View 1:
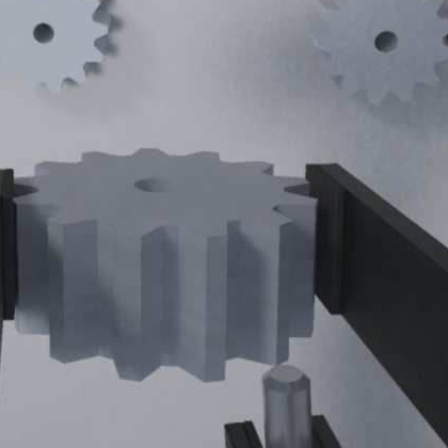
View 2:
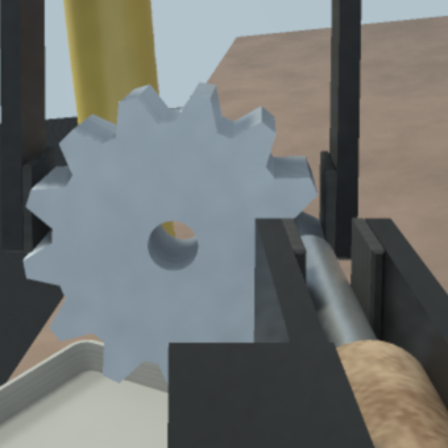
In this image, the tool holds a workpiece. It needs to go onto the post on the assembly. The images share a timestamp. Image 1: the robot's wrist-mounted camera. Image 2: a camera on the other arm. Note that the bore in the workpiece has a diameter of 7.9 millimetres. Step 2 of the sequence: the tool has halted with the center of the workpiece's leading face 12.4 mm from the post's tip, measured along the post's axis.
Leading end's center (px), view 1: (158, 308)
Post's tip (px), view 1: (285, 373)
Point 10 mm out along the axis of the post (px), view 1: (282, 316)
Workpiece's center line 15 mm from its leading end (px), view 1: (158, 218)
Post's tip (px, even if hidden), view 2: (307, 258)
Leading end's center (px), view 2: (172, 245)
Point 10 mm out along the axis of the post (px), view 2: (299, 238)
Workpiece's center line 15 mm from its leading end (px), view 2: (180, 224)
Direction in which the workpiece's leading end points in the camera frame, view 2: [-0.08, 0.08, -0.99]
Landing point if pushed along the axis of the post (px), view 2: (172, 271)
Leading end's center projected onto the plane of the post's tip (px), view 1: (164, 377)
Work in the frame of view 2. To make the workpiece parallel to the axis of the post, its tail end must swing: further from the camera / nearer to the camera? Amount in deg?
Nearer, 4 degrees
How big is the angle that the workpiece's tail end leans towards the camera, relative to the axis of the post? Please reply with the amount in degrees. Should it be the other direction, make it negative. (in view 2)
-4
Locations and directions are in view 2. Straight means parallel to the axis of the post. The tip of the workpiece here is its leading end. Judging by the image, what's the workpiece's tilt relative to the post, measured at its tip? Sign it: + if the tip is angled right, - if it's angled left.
-4°
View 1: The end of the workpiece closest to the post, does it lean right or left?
It leans left.
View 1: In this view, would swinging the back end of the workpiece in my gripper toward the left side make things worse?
No
